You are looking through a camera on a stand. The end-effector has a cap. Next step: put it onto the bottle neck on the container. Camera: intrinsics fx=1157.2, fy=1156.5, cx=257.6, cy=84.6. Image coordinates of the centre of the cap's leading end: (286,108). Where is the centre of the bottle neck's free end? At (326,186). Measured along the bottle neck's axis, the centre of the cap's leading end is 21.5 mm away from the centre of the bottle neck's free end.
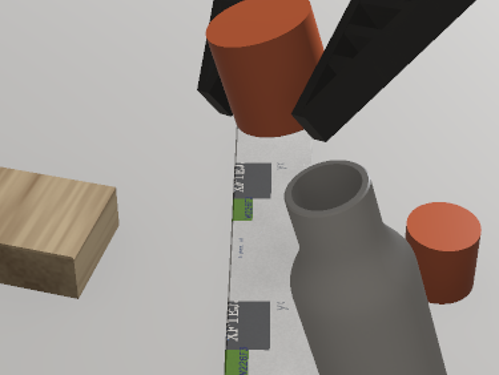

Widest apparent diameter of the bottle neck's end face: 85 px
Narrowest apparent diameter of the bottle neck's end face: 51 px
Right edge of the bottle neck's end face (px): (367,174)
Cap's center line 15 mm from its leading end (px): (268,53)
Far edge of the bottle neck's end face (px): (319,162)
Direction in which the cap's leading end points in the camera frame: [0.28, 0.84, 0.47]
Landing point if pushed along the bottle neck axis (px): (308,179)
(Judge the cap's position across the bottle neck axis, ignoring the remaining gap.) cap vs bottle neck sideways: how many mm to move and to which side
4 mm, right
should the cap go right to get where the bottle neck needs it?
yes
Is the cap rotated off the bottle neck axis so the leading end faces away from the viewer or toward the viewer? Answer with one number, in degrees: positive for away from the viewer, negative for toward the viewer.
-3
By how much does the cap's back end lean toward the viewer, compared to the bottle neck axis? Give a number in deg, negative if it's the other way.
-3
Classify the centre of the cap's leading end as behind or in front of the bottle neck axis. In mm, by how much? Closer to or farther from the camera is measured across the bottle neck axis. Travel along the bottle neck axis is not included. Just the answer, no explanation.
5 mm behind
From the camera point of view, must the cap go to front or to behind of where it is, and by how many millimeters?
To front, 5 mm
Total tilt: 3°
